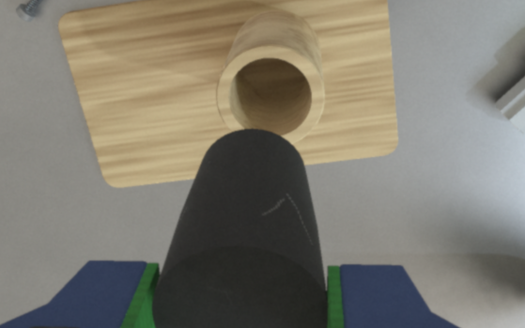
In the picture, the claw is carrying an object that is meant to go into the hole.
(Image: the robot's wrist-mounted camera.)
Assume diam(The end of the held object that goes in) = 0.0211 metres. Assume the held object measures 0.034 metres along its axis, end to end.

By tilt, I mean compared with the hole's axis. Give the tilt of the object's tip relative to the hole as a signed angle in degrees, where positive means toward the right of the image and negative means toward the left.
-2°

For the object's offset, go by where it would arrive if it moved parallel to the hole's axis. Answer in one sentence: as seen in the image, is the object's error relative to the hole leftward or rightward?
Its error is leftward.

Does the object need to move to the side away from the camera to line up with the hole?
Yes

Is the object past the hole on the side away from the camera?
No

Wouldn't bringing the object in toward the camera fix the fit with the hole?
No

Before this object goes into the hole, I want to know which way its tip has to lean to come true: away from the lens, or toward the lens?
Away from the lens

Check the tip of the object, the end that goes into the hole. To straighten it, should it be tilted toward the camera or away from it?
Away from it
